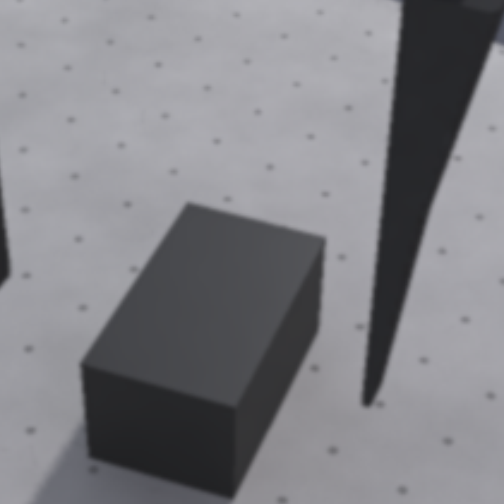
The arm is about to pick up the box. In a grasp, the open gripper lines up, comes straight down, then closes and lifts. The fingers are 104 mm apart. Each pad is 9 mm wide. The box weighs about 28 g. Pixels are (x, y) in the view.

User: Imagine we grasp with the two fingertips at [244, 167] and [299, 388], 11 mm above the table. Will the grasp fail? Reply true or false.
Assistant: true
